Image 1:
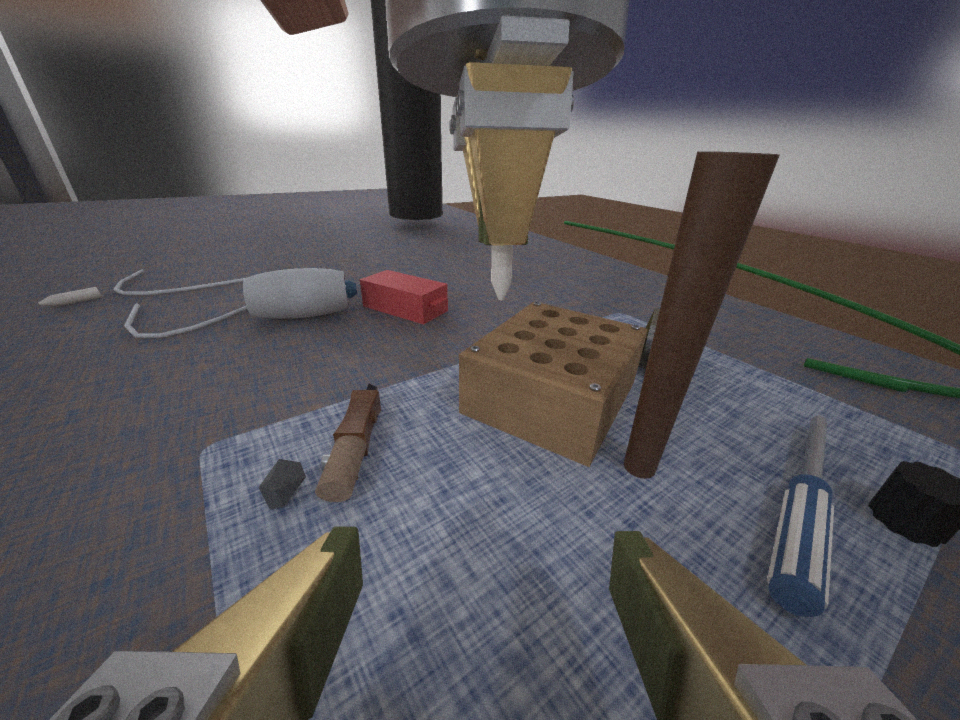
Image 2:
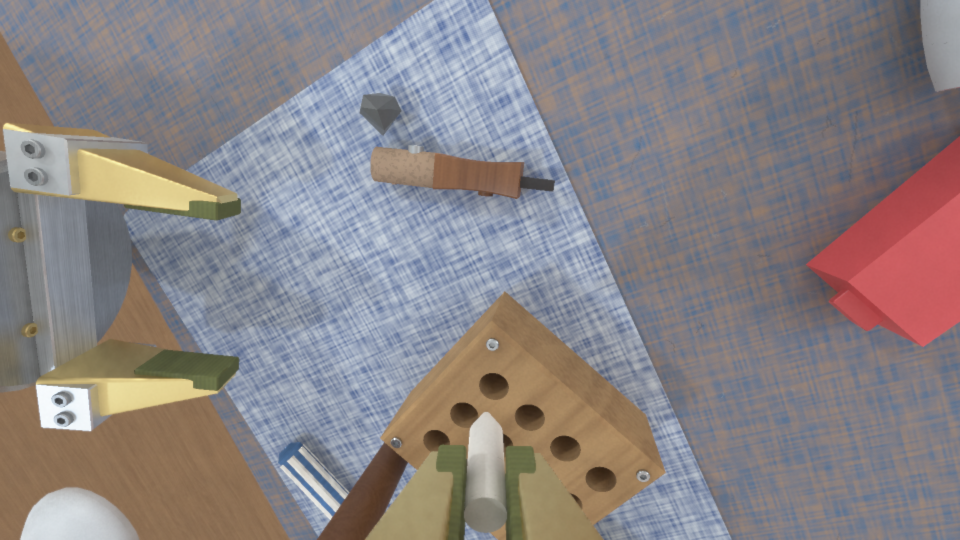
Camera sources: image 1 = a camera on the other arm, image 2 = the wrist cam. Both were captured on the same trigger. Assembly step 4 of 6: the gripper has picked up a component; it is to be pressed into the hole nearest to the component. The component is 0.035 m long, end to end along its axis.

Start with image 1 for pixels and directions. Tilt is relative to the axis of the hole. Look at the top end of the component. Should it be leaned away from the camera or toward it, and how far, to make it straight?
Toward the camera, 10 degrees

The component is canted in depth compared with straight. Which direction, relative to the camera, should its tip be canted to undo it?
Away from the camera
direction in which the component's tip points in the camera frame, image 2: [0.02, -0.25, 0.97]
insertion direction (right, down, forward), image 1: [-0.02, 0.87, 0.50]
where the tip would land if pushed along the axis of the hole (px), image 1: (498, 347)

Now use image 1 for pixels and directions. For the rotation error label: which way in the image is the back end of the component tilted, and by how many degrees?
Left, 2°

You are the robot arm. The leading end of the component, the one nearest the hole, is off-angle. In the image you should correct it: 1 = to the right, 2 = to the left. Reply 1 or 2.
2
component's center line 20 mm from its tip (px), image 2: (485, 464)

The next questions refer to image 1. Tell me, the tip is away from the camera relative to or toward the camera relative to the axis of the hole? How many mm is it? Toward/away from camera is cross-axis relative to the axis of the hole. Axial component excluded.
0 mm
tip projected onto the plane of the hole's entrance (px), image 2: (498, 374)
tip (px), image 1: (501, 299)
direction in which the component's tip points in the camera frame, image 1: [0.00, 0.94, 0.35]

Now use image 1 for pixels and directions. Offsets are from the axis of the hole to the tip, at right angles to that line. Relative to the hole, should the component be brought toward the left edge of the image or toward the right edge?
It should be brought toward the right edge.

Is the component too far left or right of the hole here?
left
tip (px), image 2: (486, 415)
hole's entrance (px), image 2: (493, 386)
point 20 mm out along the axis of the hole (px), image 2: (483, 420)
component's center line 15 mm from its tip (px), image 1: (501, 265)
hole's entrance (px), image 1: (508, 348)
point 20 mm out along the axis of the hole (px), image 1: (511, 308)
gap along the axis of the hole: 24 mm
